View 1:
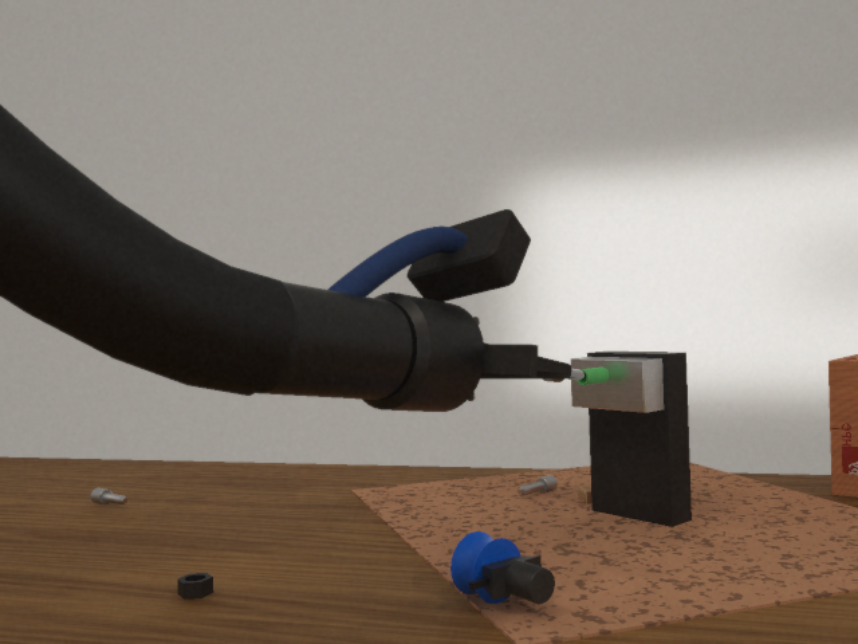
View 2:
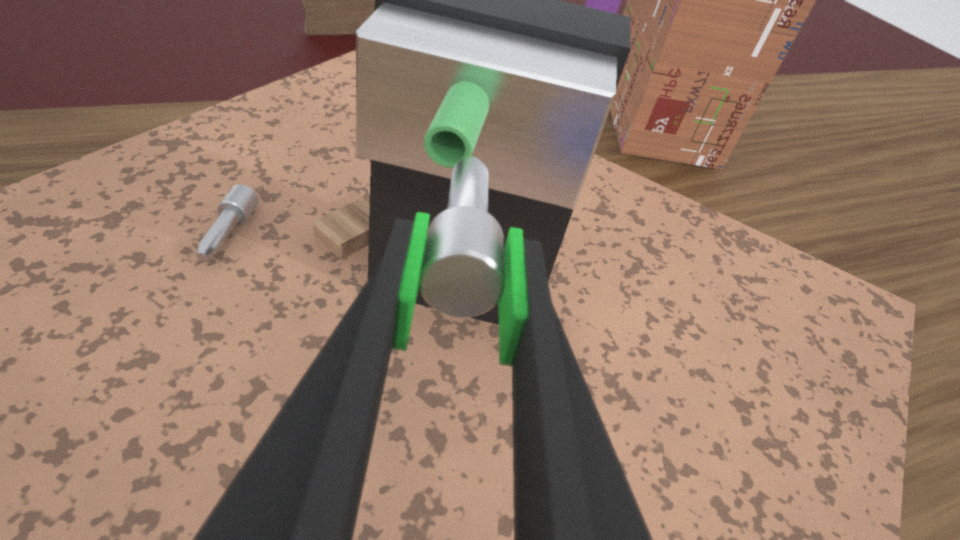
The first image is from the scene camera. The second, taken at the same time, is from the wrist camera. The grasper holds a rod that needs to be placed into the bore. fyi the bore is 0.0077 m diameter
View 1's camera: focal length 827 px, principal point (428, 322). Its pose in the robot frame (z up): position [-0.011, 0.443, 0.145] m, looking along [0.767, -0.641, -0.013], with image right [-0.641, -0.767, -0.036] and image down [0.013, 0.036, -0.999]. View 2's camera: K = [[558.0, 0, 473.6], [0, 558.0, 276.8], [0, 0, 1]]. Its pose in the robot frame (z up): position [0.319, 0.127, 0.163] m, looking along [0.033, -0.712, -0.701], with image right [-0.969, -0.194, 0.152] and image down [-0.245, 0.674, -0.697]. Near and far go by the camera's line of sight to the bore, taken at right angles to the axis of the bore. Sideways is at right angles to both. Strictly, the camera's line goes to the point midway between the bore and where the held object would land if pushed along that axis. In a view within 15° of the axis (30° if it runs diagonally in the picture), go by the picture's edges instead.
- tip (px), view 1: (581, 375)
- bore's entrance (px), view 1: (582, 377)
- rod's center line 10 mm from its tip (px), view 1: (573, 374)
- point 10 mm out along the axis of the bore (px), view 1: (571, 378)
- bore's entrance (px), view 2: (447, 147)
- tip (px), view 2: (471, 165)
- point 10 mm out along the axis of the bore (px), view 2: (435, 173)
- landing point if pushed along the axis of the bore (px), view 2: (478, 145)
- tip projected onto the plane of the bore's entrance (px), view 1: (589, 374)
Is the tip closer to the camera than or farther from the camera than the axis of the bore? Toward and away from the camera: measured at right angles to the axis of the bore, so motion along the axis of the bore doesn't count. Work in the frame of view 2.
closer
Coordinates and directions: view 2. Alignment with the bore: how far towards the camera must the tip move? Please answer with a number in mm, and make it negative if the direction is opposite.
-3
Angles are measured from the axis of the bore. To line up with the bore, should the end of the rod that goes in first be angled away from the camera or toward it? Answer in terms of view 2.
toward
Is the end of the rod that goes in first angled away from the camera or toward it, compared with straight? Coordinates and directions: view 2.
away
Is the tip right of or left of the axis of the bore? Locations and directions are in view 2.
right
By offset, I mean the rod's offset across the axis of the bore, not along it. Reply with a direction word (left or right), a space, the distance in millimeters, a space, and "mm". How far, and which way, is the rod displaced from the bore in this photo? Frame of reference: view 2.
right 6 mm
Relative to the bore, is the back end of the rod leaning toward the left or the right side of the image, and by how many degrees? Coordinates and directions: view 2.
Toward the right side, 6 degrees
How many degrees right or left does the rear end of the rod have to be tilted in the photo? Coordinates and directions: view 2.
6° left.
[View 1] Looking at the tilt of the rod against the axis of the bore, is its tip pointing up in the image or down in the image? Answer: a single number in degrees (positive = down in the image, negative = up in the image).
7
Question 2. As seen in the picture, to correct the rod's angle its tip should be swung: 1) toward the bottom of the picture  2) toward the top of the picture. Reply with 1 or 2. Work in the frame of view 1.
2
